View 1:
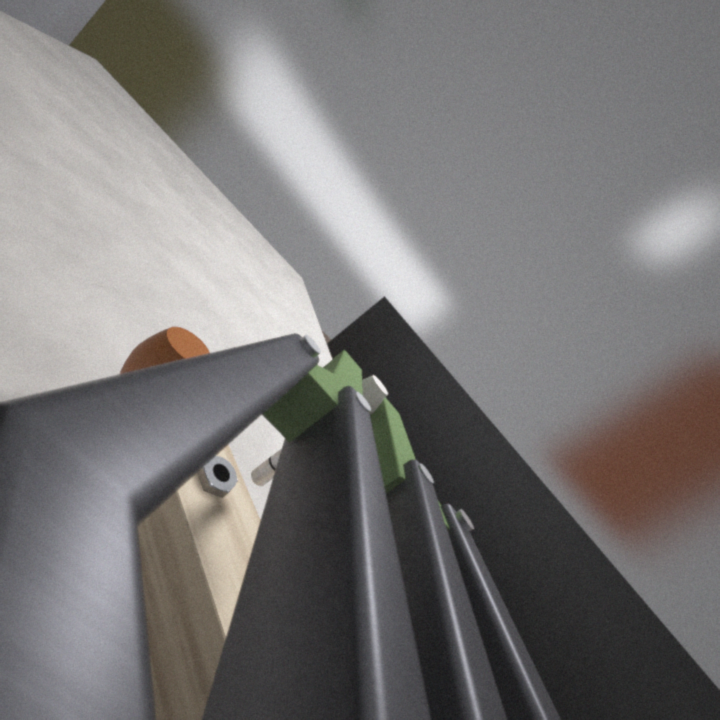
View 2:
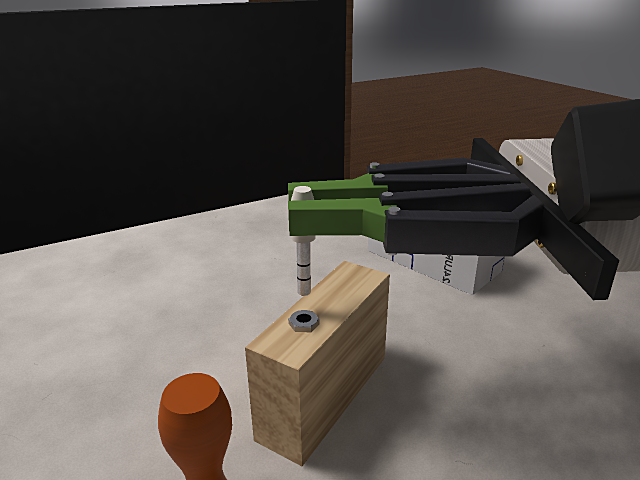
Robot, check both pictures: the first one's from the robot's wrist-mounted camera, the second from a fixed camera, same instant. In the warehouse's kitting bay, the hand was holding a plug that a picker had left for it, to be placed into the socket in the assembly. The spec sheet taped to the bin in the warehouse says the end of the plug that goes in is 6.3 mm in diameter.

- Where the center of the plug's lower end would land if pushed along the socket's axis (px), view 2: [304, 306]
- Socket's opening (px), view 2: [303, 318]
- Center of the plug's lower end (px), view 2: [304, 293]
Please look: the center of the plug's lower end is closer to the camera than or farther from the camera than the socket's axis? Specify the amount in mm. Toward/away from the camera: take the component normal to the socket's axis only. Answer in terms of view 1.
Farther, 2 mm
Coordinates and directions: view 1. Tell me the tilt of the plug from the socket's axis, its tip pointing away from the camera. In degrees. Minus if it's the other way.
0
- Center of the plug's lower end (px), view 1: [256, 479]
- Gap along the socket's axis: 8 mm
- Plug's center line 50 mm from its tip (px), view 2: [302, 196]
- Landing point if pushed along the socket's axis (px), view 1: [239, 491]
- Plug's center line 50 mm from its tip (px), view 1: [372, 391]
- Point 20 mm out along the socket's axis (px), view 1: [264, 438]
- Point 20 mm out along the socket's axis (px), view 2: [302, 281]
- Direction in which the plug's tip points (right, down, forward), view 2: [0.00, 0.88, 0.47]
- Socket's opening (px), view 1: [221, 472]
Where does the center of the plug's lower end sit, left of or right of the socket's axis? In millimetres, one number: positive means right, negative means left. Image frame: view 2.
0
